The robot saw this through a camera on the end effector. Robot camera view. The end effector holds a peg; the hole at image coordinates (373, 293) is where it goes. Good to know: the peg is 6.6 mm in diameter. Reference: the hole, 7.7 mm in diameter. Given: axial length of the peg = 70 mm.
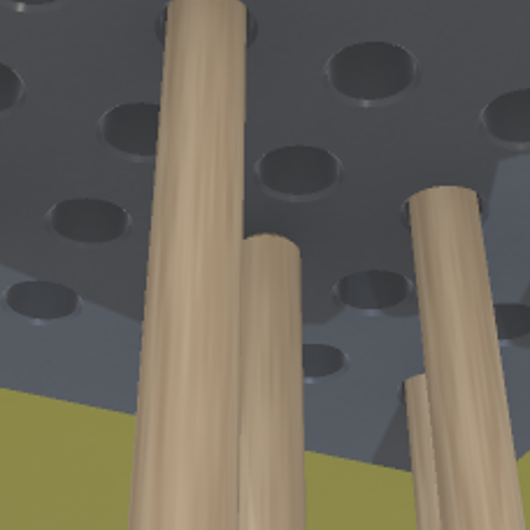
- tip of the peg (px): (266, 248)
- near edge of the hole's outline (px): (373, 272)
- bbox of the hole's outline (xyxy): [335, 272, 410, 313]
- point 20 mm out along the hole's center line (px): (387, 492)
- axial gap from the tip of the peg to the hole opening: 2 mm
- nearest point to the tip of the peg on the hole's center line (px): (374, 307)
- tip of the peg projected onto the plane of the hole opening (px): (266, 234)
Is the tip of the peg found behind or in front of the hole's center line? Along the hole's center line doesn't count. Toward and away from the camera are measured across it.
in front
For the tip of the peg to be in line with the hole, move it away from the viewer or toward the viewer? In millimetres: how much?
away, 11 mm
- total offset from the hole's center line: 15 mm
